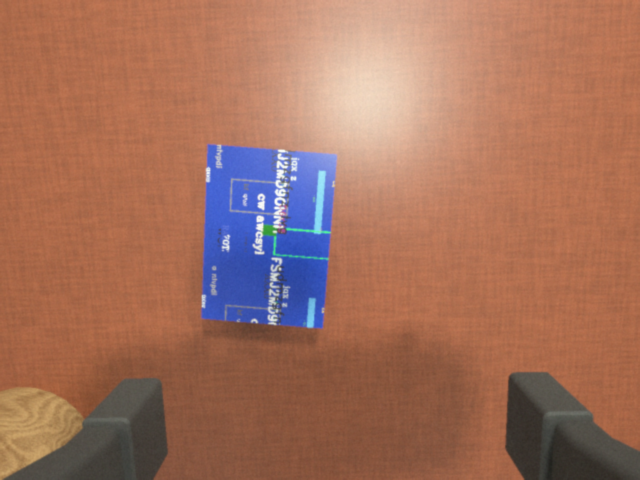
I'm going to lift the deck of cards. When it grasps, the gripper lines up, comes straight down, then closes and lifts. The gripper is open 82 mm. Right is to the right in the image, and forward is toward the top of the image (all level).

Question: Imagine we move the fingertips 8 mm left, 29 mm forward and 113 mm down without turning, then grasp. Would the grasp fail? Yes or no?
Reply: Yes

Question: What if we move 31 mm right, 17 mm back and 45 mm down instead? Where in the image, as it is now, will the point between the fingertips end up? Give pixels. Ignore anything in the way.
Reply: (422, 388)

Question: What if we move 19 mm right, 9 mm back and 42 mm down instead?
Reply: (389, 370)

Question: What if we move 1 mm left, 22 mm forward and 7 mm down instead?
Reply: (329, 317)

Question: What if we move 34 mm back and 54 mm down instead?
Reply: (331, 417)
